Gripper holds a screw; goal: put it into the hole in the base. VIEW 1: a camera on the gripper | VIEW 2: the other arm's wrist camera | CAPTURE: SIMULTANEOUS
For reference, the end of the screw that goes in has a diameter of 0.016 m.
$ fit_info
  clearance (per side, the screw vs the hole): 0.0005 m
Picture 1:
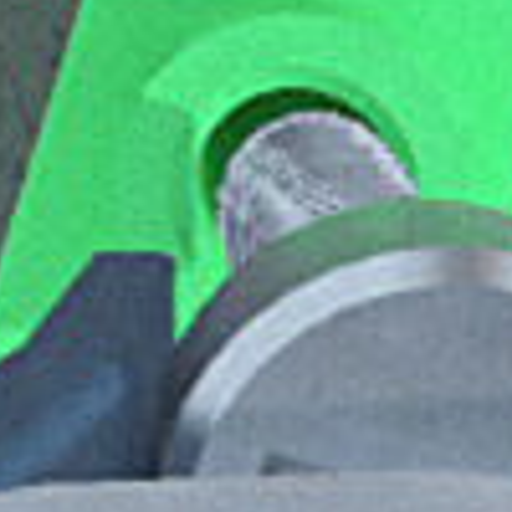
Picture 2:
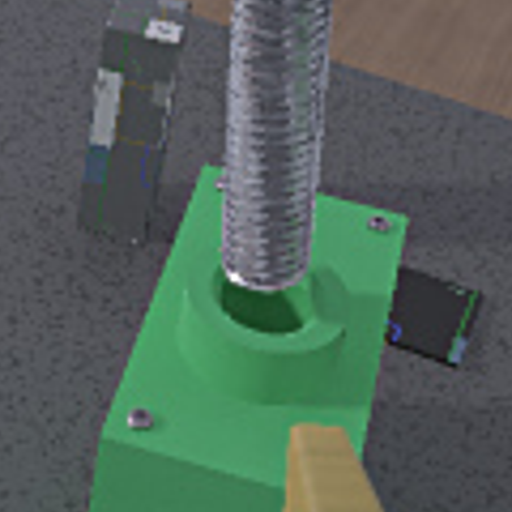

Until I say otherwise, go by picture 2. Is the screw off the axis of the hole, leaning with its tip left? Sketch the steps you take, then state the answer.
Tip at x=264, y=263
50 mm back along its center line: x=281, y=25
If it were straight, that would be at x=316, y=27
The difference has a component of 34.4 px left
At about 6.33 px/mm, that's 34.4 / 6.33 = 5.4 mm
Its tail end leans asin(5.4 / 50) = 6° that way, so its tip points right
So: No
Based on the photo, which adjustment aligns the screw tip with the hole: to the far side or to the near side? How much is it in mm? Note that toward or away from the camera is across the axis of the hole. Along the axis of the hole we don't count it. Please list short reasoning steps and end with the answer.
Tip at x=264, y=263, hole at x=268, y=293
Gap along the axis ≈ 7.0 mm
Pushed straight in, it lands at x=258, y=292
Its miss has a component of 2.2 px to the near side
Scale that way ≈ 3.72 px/mm
Offset = 2.2 / 3.72 = 0.6 mm
So: Far side, 0.6 mm
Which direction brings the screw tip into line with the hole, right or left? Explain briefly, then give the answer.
Tip at x=264, y=263, hole at x=268, y=293
Gap along the axis ≈ 7.0 mm
Pushed straight in, it lands at x=258, y=292
Its miss has a component of 10.2 px left
Scale that way ≈ 5.64 px/mm
Offset = 10.2 / 5.64 = 1.8 mm
So: Right
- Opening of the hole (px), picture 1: x=293, y=192
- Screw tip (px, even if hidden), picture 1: x=313, y=208
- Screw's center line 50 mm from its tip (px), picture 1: x=375, y=362
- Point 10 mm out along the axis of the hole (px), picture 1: x=288, y=215
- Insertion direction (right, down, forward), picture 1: [-0.02, -0.28, 0.96]
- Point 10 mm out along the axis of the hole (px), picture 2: x=278, y=250
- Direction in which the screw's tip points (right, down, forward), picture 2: [0.00, 0.83, 0.56]
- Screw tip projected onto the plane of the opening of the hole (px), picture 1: x=316, y=192
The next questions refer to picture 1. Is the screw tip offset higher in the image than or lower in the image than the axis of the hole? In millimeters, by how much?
0.0 mm
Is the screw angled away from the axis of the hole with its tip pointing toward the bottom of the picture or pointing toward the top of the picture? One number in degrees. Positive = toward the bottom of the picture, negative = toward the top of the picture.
-1
